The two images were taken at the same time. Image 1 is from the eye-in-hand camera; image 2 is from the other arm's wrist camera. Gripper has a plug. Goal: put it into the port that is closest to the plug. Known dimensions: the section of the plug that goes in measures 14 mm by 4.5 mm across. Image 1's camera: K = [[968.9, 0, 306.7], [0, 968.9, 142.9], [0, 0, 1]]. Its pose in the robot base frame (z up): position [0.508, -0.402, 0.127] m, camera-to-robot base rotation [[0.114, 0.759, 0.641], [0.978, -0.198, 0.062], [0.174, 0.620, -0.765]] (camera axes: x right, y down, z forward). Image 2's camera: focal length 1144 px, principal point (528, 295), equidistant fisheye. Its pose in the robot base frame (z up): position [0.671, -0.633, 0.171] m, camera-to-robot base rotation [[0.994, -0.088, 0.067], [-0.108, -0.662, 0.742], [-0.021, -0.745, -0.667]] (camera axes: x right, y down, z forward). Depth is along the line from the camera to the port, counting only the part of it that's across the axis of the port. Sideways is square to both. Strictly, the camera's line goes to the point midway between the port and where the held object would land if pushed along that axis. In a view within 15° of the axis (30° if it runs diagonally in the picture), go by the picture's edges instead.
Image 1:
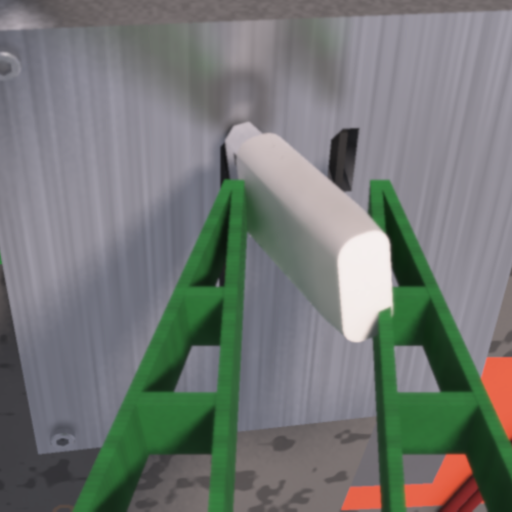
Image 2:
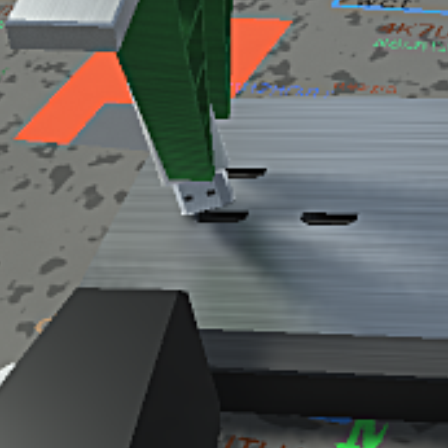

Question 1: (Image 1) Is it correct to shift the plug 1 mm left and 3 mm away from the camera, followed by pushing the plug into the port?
No. Tilt the plug's back end 18° left and 12° away from the camera, pivoting on its tip. Turn it 4° clockwise, as seen from its back end. Then make that move, and slide it straight in.

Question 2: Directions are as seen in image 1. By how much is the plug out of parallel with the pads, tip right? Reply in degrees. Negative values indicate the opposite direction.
-27
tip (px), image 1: (240, 162)
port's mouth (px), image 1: (234, 168)
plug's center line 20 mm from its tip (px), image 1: (293, 215)
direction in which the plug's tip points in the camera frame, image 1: [-0.45, -0.37, 0.81]
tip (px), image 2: (207, 208)
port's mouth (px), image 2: (219, 217)
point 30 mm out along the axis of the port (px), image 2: (196, 116)
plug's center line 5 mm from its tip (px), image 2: (201, 189)
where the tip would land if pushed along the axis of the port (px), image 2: (209, 215)
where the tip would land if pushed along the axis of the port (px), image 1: (238, 154)

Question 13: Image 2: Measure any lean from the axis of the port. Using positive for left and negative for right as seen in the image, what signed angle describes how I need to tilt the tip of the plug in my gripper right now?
6°

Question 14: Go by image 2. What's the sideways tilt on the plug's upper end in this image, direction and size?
Left, 6°
